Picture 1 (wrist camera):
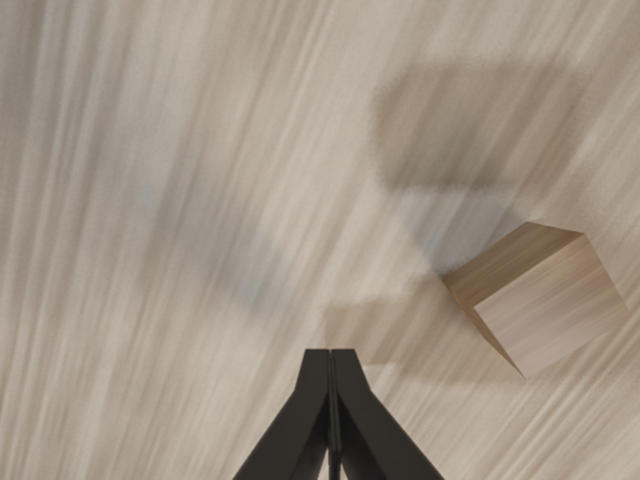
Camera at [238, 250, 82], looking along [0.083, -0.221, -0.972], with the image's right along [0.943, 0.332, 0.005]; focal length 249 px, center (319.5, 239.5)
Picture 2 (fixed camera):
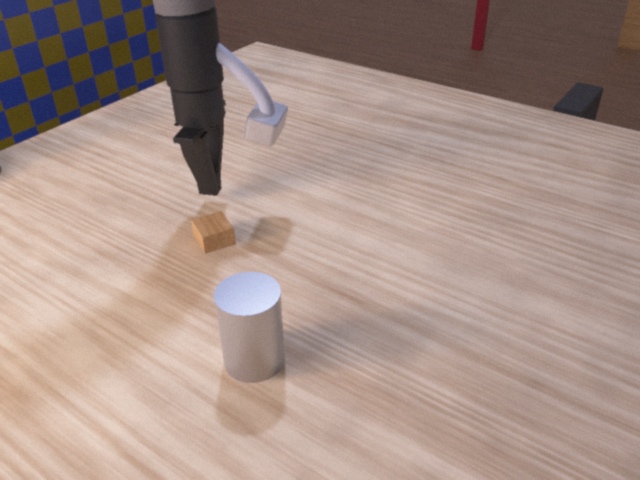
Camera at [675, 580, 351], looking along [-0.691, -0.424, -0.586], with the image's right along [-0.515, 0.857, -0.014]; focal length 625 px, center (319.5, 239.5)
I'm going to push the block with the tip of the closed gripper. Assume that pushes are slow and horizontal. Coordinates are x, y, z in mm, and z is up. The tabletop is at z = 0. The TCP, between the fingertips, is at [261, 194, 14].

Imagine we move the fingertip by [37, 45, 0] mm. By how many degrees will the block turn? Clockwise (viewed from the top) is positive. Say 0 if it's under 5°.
36

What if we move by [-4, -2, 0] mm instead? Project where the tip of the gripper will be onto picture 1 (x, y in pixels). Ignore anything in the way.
[314, 376]

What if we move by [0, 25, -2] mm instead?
[357, 304]
